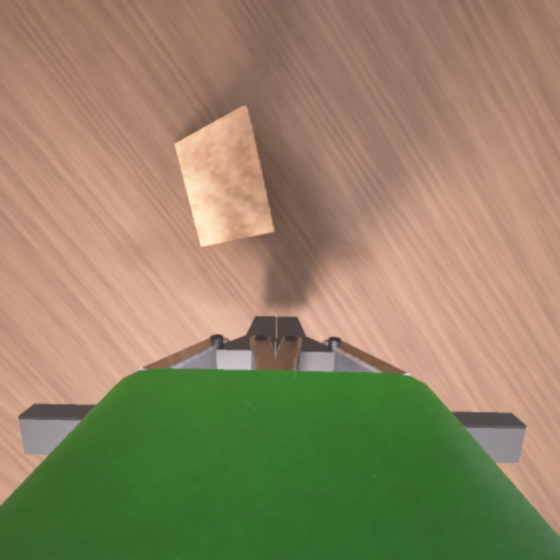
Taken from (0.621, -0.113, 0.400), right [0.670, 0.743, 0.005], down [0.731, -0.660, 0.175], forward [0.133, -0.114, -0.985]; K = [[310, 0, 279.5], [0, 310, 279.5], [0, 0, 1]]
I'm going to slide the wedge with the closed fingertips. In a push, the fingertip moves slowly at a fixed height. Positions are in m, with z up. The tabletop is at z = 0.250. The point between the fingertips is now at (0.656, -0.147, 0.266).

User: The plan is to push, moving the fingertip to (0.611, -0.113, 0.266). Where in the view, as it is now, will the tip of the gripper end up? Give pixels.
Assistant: (264, 207)

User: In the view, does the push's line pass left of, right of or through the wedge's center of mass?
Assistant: Right of it

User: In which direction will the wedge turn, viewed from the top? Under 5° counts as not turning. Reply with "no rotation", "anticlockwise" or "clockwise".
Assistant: anticlockwise
